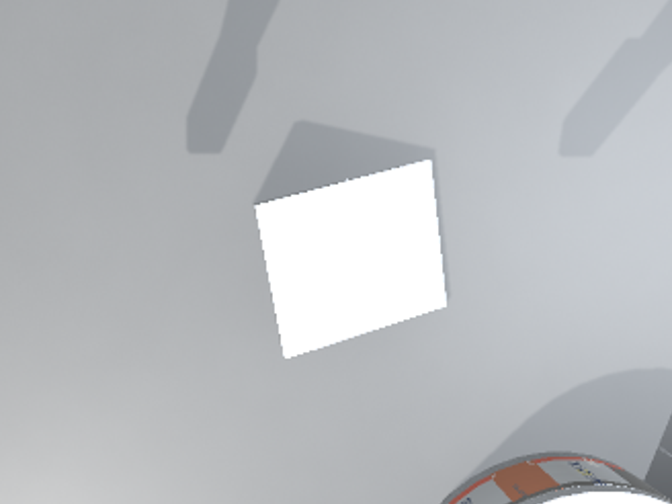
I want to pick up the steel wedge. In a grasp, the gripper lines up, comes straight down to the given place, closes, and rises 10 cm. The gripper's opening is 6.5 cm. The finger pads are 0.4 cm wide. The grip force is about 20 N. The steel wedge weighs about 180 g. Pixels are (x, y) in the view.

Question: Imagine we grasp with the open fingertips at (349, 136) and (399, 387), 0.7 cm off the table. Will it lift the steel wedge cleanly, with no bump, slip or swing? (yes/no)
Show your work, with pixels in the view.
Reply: Way in: clear.
The fingers overlap it by 0.5 cm from their tips.
Width at the pads: 3.7 cm
Once gripped, the pads press on it about 5° from head-on.
Weight: about 180 g
Center of mass: (332, 263), 1.1 cm horizontally from the middle of where it's gripped
The pads can hold that.
Answer: yes
